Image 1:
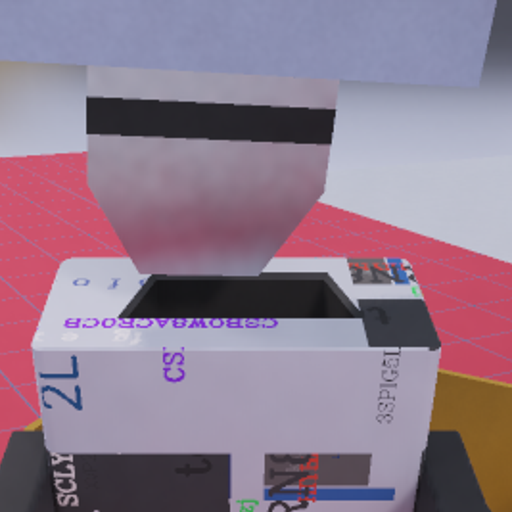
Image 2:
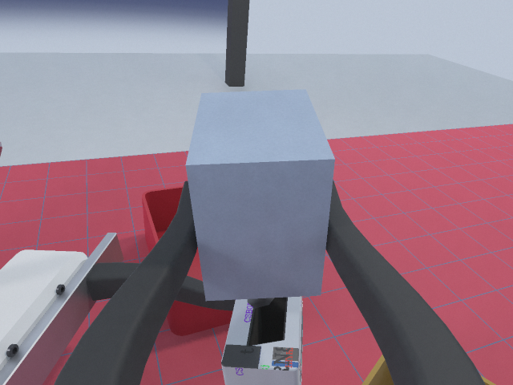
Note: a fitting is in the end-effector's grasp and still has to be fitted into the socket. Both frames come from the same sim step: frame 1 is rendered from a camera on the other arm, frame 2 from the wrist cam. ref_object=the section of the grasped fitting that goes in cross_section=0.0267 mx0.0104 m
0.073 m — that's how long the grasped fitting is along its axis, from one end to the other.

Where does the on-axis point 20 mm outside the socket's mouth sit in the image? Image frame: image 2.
x=265, y=274

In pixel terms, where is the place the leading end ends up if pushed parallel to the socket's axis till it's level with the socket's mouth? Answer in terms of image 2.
x=262, y=303

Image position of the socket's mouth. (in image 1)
x=240, y=294

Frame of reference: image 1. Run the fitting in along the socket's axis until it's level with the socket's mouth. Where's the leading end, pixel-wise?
x=197, y=306

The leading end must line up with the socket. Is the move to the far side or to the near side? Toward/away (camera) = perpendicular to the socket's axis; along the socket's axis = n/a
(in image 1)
far side

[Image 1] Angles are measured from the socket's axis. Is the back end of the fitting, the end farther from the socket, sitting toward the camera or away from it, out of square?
Away from it

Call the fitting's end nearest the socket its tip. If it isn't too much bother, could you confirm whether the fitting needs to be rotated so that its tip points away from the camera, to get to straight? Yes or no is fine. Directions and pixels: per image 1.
Yes

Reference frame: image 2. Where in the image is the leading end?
x=261, y=293

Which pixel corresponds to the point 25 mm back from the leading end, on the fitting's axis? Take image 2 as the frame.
x=259, y=245

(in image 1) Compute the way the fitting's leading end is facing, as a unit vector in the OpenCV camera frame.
[-0.08, 0.85, 0.53]

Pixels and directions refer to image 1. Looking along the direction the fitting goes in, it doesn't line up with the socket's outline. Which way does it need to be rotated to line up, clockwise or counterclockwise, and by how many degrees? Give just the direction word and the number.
clockwise 9

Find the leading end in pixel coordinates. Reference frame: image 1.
x=196, y=266

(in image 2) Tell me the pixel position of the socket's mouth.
x=269, y=314

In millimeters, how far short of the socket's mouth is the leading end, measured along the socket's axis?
5.3 mm

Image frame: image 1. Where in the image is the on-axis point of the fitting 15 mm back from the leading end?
x=204, y=140

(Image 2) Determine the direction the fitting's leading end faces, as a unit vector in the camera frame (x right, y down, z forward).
[0.02, 0.82, 0.57]

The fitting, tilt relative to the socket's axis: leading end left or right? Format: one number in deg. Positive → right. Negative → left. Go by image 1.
-5

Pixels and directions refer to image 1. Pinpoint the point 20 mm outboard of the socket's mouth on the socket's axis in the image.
x=241, y=136
